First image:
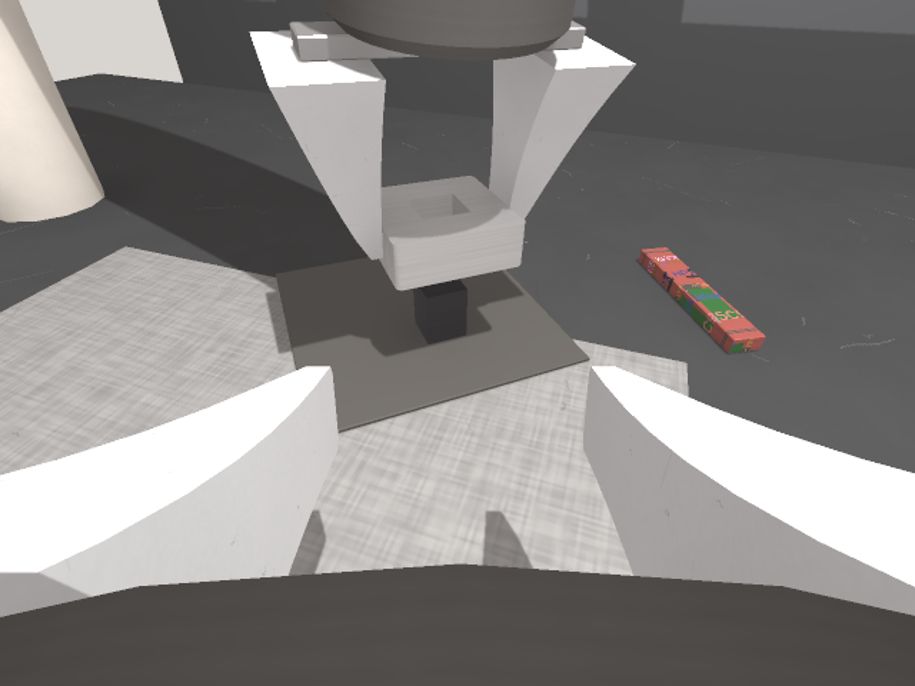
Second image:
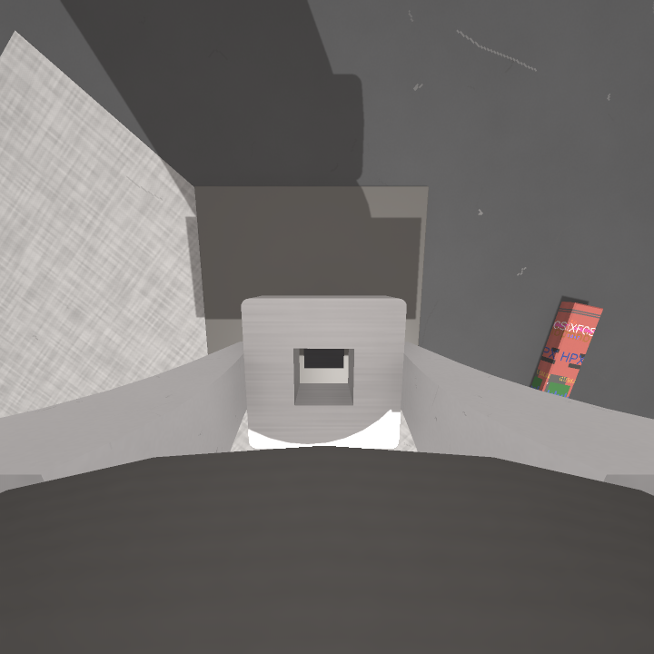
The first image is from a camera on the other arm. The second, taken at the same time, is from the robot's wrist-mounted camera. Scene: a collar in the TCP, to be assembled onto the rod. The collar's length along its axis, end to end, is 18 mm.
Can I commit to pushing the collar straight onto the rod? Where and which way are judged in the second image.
Yes. It's lined up and straight, so guide it straight on.
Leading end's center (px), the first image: (439, 248)
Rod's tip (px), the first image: (439, 282)
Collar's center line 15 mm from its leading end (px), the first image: (438, 212)
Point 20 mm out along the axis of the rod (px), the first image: (438, 239)
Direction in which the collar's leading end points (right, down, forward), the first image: [-0.02, 0.78, 0.63]
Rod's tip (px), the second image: (324, 349)
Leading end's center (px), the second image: (323, 360)
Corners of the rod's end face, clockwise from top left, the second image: (303, 329), (344, 329), (343, 368), (304, 368)
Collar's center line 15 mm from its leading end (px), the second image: (323, 374)
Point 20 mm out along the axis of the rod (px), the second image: (324, 362)
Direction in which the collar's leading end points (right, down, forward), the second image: [0.00, -0.17, 0.98]
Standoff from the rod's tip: 16 mm
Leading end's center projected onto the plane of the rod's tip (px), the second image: (323, 349)
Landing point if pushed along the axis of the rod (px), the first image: (439, 283)
